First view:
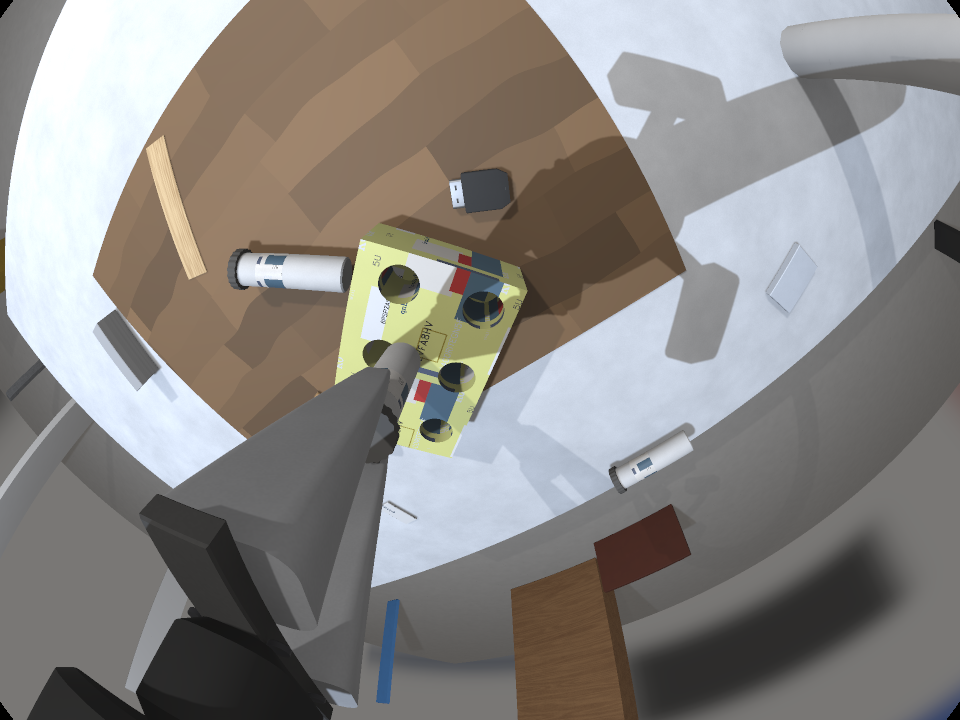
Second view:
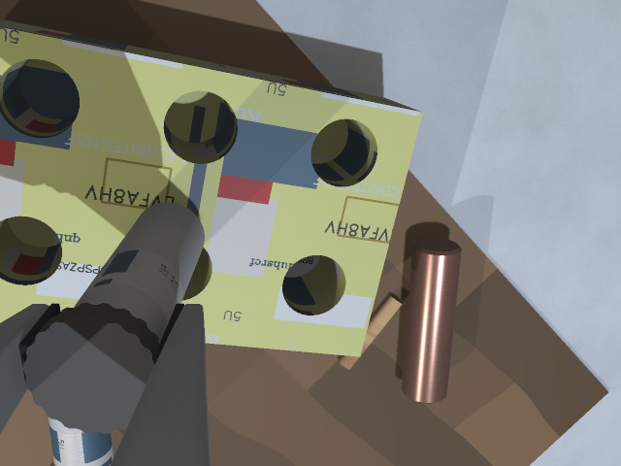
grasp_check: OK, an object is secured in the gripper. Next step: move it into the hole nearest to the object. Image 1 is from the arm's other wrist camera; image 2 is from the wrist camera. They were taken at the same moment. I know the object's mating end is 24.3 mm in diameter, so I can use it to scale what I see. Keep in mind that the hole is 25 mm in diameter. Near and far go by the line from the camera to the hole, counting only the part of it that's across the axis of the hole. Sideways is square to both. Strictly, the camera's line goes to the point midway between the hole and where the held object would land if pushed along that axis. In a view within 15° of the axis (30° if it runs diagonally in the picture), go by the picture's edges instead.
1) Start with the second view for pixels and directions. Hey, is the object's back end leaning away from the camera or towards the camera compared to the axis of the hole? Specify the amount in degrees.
2.0° away

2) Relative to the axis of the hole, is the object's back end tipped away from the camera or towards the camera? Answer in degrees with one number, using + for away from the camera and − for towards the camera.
2.0

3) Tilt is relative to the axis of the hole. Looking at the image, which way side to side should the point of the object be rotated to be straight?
Left

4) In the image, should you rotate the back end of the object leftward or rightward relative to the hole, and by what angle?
Rightward, 12.5°

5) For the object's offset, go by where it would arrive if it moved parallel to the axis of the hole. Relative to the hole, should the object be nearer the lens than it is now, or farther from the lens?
Farther

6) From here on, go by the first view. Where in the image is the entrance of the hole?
(380, 356)

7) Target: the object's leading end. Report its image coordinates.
(402, 359)

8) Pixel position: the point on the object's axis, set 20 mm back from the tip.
(395, 372)

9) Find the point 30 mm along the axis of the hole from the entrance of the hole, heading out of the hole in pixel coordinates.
(370, 384)

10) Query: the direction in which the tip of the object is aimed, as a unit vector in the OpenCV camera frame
[0.00, -0.35, 0.94]

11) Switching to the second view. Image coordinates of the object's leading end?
(170, 234)

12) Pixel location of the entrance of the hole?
(177, 269)

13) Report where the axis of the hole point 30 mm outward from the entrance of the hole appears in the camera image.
(180, 303)

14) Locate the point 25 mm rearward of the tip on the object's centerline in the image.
(154, 263)

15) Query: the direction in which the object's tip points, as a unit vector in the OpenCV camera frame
[0.00, -0.35, 0.94]

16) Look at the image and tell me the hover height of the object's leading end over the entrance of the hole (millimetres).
4.2

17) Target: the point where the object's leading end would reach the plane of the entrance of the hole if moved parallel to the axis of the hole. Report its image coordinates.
(170, 230)

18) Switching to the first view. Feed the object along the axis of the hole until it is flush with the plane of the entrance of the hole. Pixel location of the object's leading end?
(403, 356)
